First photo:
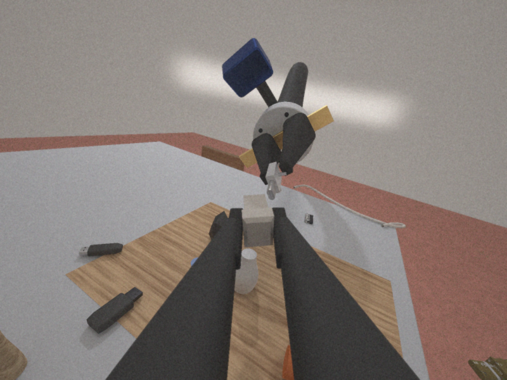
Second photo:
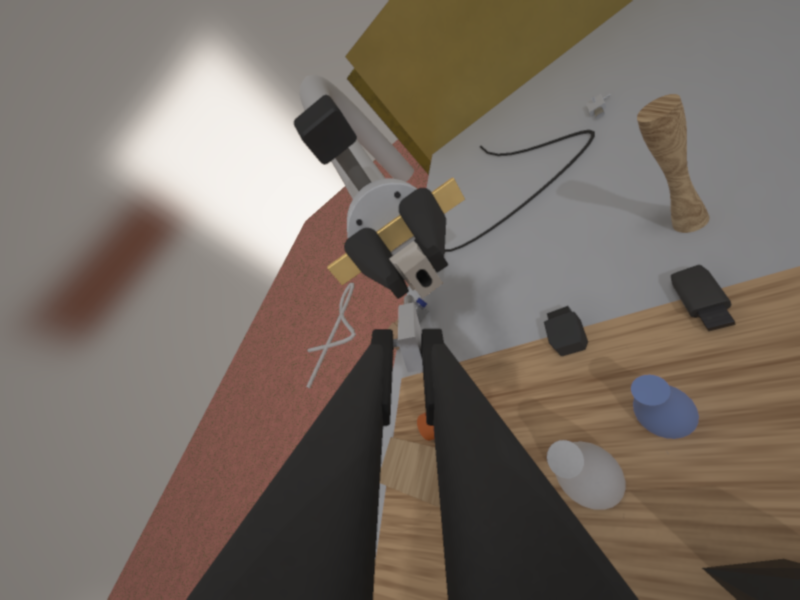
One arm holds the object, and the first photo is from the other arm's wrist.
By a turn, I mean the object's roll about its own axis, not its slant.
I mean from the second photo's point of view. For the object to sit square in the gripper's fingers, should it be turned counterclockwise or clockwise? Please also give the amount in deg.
13° clockwise
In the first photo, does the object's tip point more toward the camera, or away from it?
Toward
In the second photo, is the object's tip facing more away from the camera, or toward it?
Away
